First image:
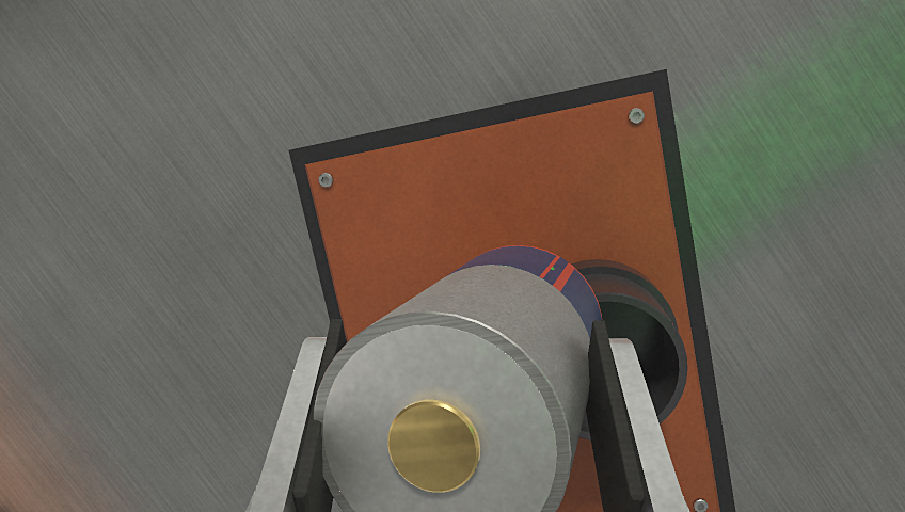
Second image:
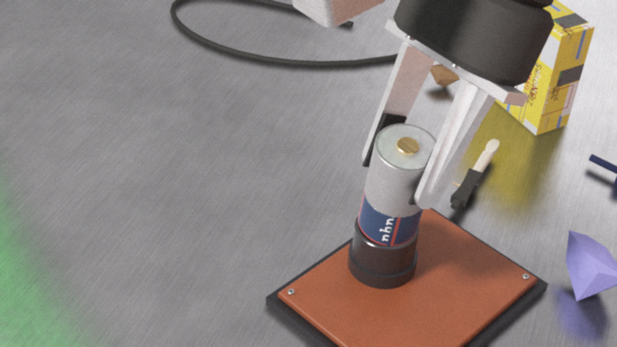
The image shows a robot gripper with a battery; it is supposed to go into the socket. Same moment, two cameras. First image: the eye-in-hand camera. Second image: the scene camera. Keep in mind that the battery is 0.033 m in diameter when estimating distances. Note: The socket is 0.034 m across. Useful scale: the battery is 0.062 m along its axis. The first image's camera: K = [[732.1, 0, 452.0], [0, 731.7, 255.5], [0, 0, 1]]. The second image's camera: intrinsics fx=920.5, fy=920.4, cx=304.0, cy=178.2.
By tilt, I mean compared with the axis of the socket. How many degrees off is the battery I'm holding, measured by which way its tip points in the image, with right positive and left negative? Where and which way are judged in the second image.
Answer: -4°
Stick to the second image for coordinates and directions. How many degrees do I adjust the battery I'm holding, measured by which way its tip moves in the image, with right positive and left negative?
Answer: 4°
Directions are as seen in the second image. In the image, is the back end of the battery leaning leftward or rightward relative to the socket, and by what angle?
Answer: Rightward, 4°
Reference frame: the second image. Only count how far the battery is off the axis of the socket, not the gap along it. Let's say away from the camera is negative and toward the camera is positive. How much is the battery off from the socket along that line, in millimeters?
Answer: +28 mm
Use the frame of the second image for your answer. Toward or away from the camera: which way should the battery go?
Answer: Away from the camera
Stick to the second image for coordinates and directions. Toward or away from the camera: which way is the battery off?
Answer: Toward the camera
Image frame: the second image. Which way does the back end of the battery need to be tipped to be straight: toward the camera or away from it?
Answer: The back end needs to be tipped away from the camera.
